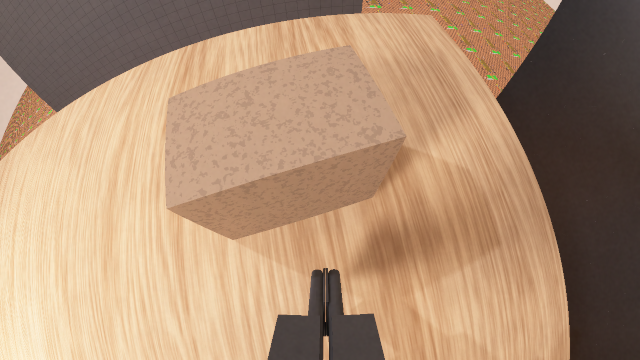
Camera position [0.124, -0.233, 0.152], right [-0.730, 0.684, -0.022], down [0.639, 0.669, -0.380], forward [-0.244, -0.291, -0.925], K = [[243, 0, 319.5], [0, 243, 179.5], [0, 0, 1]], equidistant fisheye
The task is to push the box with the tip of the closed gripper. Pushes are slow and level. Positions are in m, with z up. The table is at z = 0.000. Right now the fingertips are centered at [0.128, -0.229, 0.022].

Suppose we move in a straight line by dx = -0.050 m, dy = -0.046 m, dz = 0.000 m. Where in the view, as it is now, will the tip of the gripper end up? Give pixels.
[332, 166]

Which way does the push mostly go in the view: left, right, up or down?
up

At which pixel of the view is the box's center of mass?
[281, 152]

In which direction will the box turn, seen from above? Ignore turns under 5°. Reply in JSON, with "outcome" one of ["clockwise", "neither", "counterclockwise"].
{"outcome": "counterclockwise"}

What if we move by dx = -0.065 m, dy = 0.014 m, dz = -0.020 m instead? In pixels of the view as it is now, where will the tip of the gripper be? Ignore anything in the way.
[411, 227]
